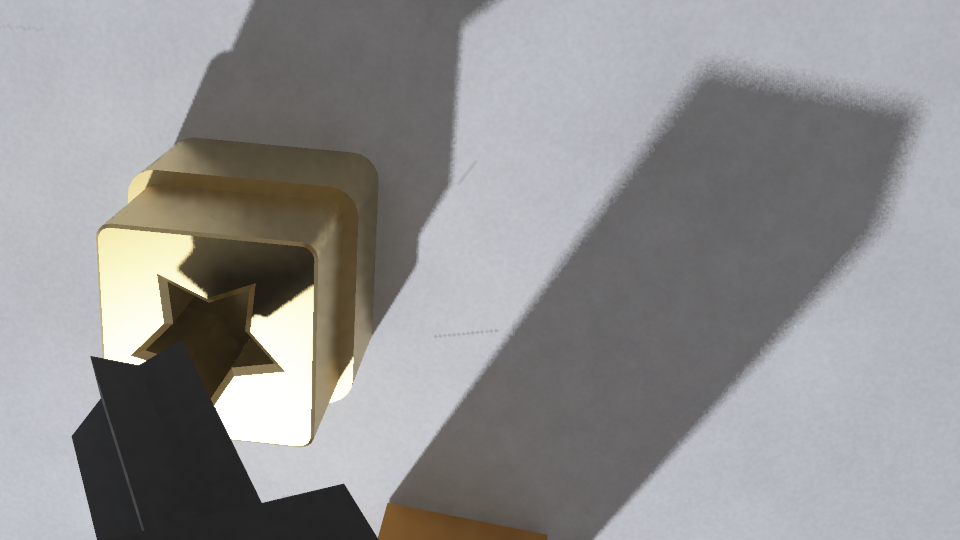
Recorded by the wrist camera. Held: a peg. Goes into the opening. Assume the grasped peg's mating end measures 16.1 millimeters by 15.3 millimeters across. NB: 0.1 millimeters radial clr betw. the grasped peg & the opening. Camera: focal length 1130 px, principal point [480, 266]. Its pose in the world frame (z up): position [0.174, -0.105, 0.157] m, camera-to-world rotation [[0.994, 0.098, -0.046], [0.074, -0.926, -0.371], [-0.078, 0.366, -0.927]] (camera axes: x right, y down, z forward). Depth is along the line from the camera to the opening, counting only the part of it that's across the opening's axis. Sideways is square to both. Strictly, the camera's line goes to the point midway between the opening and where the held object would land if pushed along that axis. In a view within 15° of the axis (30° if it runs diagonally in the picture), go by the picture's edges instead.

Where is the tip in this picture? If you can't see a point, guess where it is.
[141, 398]
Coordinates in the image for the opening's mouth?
[207, 340]
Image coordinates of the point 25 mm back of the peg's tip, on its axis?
[186, 517]
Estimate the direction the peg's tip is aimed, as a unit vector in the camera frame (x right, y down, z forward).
[-0.42, -0.36, 0.83]
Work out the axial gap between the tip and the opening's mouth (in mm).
12.9 mm
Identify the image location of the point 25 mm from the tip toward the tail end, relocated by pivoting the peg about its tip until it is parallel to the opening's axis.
[46, 525]
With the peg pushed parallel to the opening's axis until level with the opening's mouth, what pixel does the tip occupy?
[178, 349]
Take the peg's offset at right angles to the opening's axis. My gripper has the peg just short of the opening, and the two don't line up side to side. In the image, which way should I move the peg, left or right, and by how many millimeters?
Right, 2.2 mm
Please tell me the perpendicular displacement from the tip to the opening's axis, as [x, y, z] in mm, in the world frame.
[3.7, 1.7, 0.0]
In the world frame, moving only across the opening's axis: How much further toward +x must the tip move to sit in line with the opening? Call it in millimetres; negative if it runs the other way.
3.7
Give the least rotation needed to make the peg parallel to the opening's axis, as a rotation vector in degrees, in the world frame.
[1, -29, 0]
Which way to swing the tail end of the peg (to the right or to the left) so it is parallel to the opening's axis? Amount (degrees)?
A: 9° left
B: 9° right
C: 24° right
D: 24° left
D
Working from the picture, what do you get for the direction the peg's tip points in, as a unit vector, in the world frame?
[-0.49, -0.01, -0.87]
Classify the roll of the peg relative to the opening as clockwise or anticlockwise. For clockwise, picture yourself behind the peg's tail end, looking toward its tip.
Anticlockwise
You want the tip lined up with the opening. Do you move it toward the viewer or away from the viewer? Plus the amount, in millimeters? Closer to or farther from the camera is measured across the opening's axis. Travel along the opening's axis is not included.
Toward, 3.4 mm
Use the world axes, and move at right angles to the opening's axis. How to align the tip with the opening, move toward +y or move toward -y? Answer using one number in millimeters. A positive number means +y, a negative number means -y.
1.7
